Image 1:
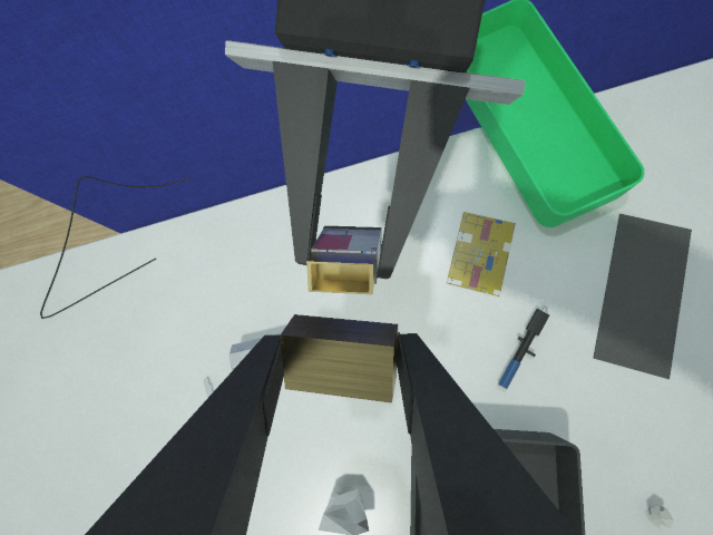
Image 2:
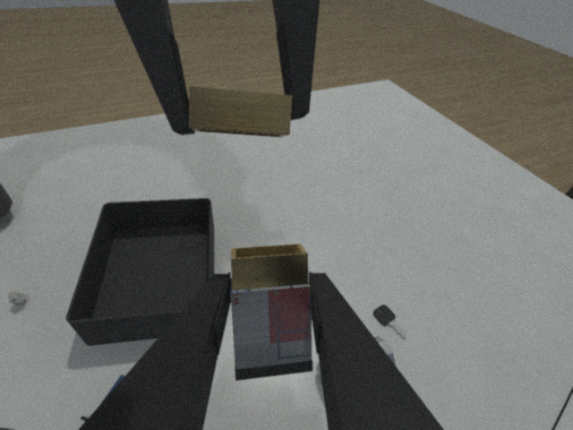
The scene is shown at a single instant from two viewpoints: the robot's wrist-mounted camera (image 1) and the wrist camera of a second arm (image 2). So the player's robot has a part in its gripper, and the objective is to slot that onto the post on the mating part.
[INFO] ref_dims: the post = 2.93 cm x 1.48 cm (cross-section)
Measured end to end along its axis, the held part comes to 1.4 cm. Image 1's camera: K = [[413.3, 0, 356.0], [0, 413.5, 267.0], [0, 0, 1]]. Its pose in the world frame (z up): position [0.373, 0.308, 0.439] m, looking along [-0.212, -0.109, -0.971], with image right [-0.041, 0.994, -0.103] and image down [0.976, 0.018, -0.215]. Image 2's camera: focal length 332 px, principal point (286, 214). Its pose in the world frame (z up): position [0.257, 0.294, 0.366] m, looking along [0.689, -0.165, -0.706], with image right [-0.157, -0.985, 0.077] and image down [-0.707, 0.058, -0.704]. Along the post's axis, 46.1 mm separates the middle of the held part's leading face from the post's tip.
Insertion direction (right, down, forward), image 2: [0.03, 0.98, 0.18]
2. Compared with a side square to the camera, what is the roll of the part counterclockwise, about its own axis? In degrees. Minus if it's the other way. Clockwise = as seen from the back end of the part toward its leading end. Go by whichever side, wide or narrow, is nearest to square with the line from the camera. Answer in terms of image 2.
1
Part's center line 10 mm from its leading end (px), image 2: (240, 105)
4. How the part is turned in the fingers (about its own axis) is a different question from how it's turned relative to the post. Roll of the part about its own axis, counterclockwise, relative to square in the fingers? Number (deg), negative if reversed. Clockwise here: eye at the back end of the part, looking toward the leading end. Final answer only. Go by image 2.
0
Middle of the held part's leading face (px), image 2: (240, 133)
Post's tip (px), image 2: (268, 250)
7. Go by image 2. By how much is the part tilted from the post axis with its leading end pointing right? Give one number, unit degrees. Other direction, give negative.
-5
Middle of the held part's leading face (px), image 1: (345, 345)
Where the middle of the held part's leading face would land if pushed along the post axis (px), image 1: (359, 286)
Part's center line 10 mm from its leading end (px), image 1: (339, 362)
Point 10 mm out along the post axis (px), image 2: (267, 226)
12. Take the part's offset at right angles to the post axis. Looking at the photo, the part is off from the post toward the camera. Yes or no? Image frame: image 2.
No
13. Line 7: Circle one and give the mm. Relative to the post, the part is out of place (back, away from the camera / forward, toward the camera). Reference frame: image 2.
Back, away from the camera, 3 mm
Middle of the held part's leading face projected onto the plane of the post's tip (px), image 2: (246, 249)
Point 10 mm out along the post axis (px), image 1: (336, 288)
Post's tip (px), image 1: (340, 278)
